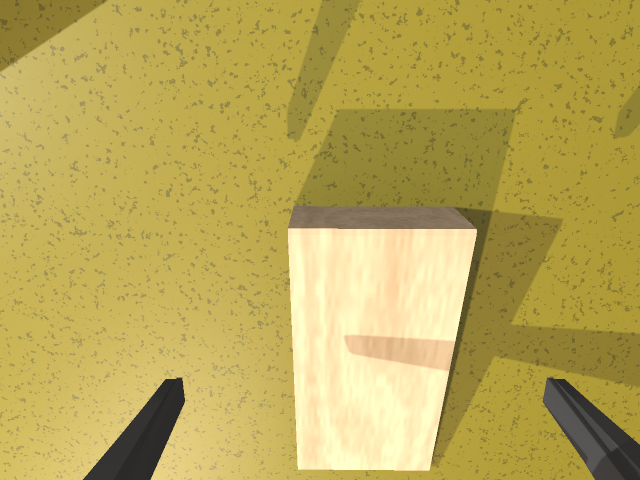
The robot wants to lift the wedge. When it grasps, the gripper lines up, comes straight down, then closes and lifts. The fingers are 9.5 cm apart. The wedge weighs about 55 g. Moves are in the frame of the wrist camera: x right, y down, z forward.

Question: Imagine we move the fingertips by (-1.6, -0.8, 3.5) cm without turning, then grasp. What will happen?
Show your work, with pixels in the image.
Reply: Open fingertips: (166, 332) and (445, 332)
Their height above the table: 1.6 cm
Way in: a finger hits the wedge at (451, 326).
Answer: A finger hits the wedge on the way in.

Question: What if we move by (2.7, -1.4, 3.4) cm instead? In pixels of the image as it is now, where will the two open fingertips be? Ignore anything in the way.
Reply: (294, 315) and (575, 315)

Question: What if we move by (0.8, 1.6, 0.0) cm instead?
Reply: (213, 450) and (574, 451)

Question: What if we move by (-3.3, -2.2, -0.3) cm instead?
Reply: (53, 307) and (421, 306)

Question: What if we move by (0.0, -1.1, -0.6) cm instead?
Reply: (177, 352) and (555, 352)
